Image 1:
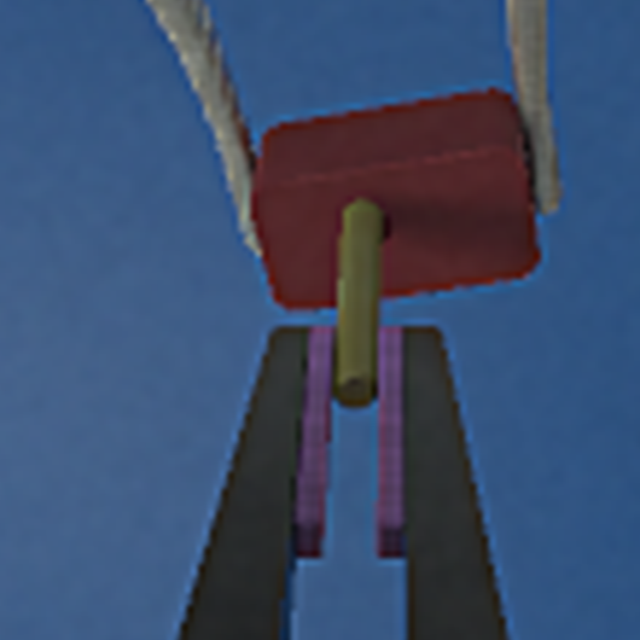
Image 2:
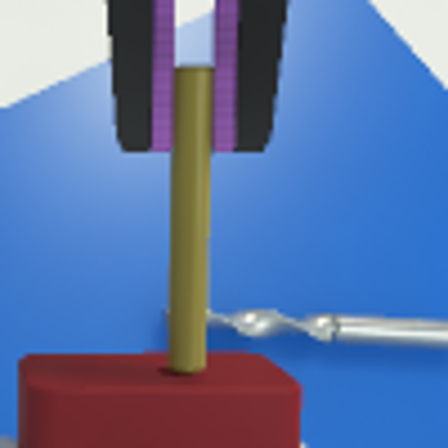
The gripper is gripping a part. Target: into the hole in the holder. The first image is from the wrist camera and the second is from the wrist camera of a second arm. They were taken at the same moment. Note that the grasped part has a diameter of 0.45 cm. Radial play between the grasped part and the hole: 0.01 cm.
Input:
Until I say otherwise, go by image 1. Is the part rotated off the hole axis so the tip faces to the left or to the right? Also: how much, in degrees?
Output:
0 degrees
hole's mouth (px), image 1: x=372, y=228
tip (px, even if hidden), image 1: x=362, y=216
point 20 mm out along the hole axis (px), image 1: x=367, y=323
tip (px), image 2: x=186, y=369
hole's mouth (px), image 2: x=176, y=371
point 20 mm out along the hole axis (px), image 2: x=181, y=208
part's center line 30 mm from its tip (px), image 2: x=192, y=117
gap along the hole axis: 0.8 mm
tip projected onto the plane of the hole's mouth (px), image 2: x=186, y=376
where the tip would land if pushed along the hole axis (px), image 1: x=363, y=212
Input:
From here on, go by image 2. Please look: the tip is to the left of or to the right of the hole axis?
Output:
right
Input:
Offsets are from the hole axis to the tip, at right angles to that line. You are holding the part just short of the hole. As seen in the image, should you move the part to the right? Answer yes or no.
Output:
No
